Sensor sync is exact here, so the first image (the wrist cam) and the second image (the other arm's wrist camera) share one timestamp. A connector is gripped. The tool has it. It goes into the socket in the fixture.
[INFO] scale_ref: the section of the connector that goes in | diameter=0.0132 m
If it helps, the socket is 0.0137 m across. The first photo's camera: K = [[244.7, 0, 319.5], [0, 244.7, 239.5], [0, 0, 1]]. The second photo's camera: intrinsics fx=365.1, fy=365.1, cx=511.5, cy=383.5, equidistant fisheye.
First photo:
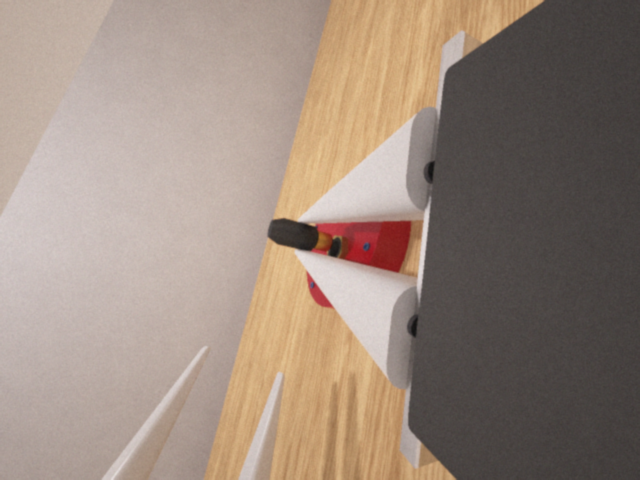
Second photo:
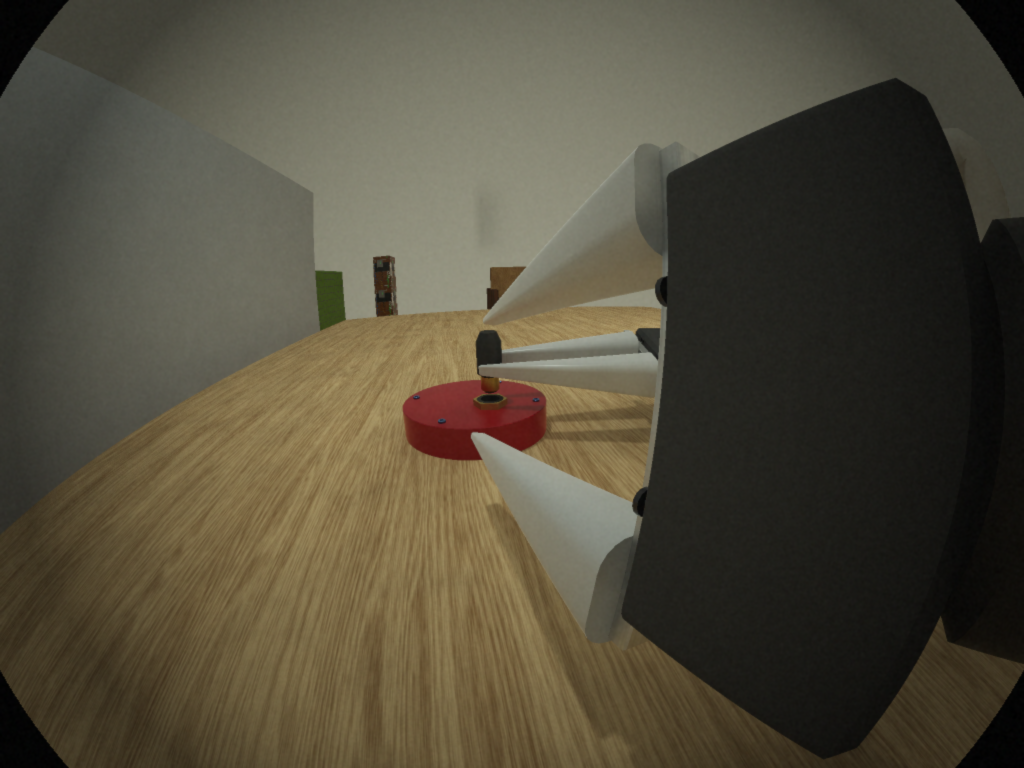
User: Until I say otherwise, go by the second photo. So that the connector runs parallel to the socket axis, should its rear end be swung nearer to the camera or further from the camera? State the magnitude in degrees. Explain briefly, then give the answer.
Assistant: If it were straight, the connector would be seen about 72° from end-on
It's seen about 69° from end-on
Its rear end leans 72 - 69 = 3° nearer to the camera, so its tip points further from the camera
=> Further, 3°

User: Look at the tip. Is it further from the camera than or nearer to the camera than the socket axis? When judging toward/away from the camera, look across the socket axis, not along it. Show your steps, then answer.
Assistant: The second photo: tip at (490, 391), socket at (490, 398)
The first photo: tip at (330, 243), socket at (334, 250)
Let g be the gap along the axis, d the offset away from the second photo's camera, and s the offset to the right in the second photo
s ≈ 0.5 mm
In the second photo it looks 5.5 mm out along the axis: 0.95 g + 0.32 d = 5.5
In the first photo it looks -3.7 mm across the axis (down is positive): -0.99 d - 0.11 s = -3.7
Solving: g = 4.5 mm, d = 3.7 mm
=> Further

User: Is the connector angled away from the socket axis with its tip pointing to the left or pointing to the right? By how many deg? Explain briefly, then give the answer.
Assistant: Tip at (490, 391)
30 mm back along its center line: (488, 350)
If it were straight, that would be at (488, 350)
The difference has a component of 0.0 px to the right
At about 1.43 px/mm, that's 0.0 / 1.43 = 0.0 mm
Its rear end leans asin(0.0 / 30) = 0° that way
=> 0°
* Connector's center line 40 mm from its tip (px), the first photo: (275, 229)
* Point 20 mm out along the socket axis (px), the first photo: (308, 242)
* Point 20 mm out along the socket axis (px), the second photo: (488, 371)
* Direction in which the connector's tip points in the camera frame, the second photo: [0.02, 0.94, 0.34]
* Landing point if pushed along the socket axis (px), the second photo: (490, 396)
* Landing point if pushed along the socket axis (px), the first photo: (335, 245)

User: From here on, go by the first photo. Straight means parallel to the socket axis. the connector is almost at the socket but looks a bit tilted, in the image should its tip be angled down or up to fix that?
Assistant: its tip should be angled down.
